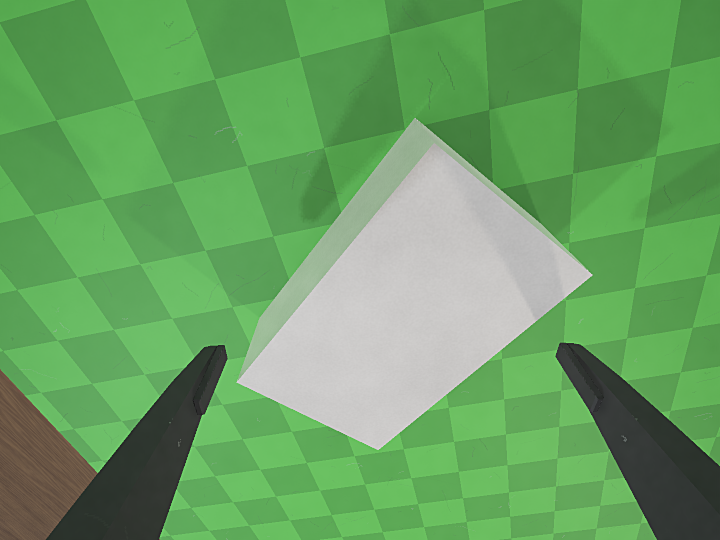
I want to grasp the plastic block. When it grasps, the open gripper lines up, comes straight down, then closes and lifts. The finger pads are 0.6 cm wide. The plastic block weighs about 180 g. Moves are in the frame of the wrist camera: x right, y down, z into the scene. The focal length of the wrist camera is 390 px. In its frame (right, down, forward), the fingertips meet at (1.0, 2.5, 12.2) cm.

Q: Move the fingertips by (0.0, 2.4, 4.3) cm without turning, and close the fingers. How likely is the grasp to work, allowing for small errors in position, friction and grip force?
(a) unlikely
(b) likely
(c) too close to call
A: a
